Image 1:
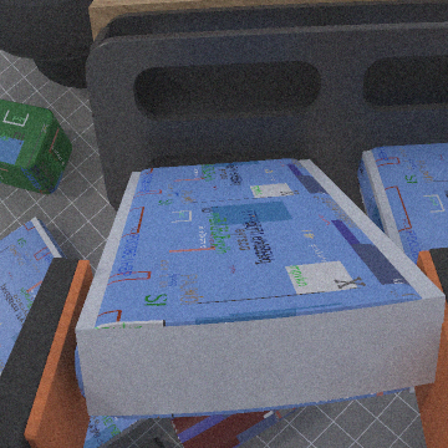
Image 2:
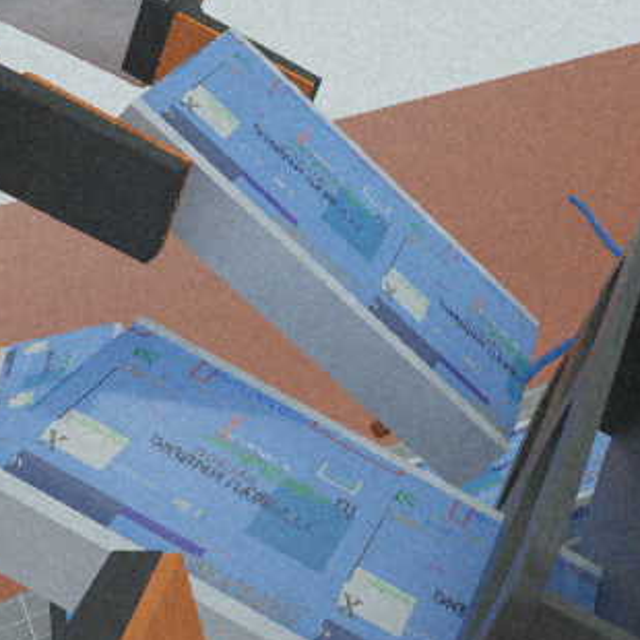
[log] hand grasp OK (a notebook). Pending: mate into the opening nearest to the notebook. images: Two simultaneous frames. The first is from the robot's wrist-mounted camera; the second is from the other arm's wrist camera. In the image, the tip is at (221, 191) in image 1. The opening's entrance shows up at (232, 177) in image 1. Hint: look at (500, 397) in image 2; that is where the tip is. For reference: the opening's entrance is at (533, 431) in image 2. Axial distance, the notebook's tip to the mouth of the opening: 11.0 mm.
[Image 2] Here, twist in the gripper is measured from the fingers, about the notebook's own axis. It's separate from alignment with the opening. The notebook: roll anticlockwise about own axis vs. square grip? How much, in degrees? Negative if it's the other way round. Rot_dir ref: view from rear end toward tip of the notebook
+1
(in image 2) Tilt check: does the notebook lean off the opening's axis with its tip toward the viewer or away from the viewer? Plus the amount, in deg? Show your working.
If it were straight, the notebook would be seen about 89° from end-on
It's seen about 72° from end-on
Its rear end leans 89 - 72 = 17° toward the viewer, so its tip points away from the viewer
So: 17 degrees away
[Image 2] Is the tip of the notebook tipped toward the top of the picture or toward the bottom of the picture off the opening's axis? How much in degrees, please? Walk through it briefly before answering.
Tip at (500, 397)
50 mm back along its center line: (356, 262)
If it were straight, that would be at (326, 303)
The difference has a component of 48.9 px toward the top of the picture
At about 4.07 px/mm, that's 48.9 / 4.07 = 12.0 mm
Its rear end leans asin(12.0 / 50) = 14° that way, so its tip points toward the bottom of the picture
So: 14 degrees down
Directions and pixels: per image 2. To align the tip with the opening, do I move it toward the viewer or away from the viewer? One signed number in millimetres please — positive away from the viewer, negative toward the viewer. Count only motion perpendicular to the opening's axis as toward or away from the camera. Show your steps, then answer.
Image 2: tip at (500, 397), opening at (533, 431)
Image 1: tip at (221, 191), opening at (232, 177)
Let g be the gap along the axis, d the offset away from image 2's camera, and s the offset downward in image 2
s ≈ -3.6 mm
In image 2 it looks 11.1 mm out along the axis: 1.0 g + 0.06 d = 11.1
In image 1 it looks -3.5 mm across the axis (right is positive): -0.8 d + 0.59 s = -3.5
Solving: g = 11.0 mm, d = 1.7 mm
So: -1.7
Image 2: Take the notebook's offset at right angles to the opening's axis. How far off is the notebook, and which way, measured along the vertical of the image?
3.6 mm toward the top
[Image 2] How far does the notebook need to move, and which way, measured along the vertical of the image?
3.6 mm toward the bottom
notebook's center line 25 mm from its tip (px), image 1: (226, 212)
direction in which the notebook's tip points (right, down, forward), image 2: [0.70, 0.69, 0.20]
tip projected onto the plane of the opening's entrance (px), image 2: (539, 418)
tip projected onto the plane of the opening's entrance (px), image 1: (222, 172)
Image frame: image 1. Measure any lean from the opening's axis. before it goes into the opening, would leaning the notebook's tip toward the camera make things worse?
no
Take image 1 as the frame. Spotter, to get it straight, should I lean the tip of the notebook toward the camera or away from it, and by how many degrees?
Toward the camera, 21°
